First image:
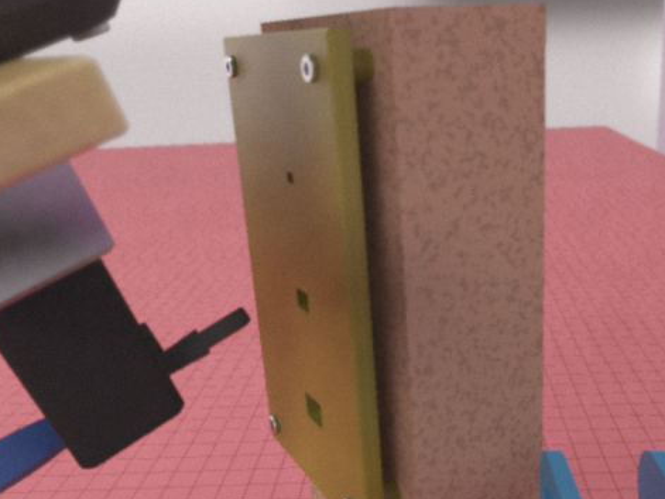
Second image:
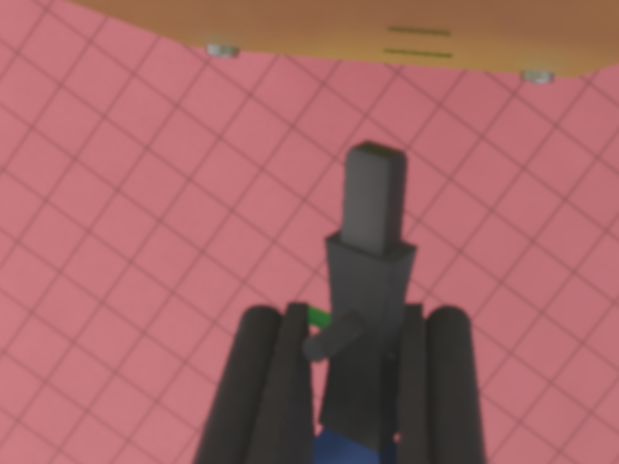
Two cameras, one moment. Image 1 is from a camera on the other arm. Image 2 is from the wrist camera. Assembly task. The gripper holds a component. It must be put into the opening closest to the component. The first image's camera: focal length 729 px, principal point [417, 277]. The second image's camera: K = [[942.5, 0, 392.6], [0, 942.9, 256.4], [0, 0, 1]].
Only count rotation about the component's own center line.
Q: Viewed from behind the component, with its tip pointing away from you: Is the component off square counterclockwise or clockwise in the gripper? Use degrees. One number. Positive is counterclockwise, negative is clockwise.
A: 31.7
